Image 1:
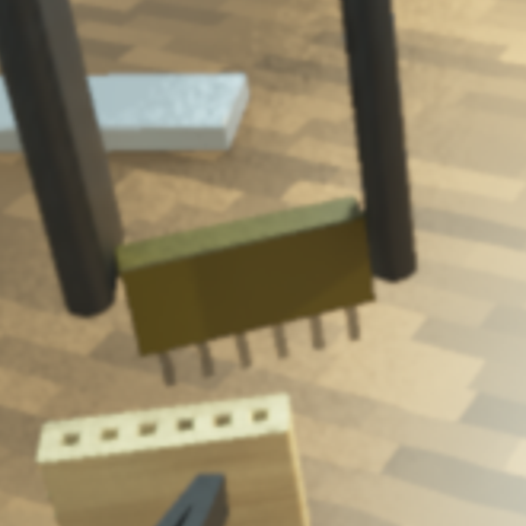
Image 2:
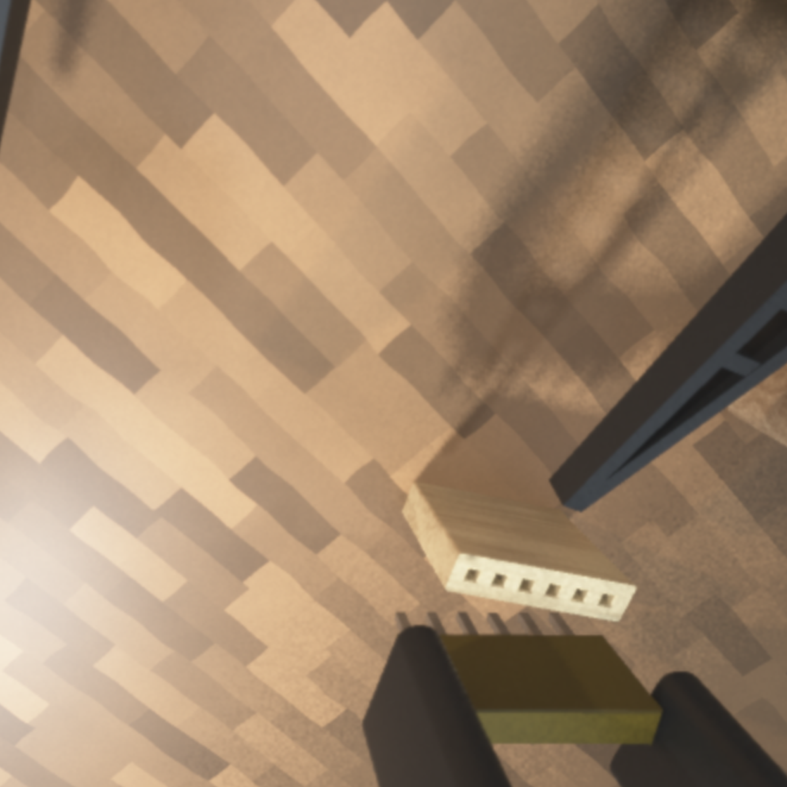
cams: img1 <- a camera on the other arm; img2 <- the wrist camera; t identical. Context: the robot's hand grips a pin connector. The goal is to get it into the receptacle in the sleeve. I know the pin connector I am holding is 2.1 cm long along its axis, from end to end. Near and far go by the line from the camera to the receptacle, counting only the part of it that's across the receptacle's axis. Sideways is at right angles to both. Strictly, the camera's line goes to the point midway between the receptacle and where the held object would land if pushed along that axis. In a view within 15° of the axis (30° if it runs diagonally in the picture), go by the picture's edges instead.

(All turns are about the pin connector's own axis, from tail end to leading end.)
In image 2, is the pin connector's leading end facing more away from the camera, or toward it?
away
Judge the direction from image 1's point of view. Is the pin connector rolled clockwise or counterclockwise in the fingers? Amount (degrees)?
12° counterclockwise
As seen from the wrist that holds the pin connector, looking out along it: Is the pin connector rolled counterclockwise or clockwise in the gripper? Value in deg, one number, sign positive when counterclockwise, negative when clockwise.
12
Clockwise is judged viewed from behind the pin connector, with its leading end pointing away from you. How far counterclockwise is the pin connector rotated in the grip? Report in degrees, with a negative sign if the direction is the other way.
12
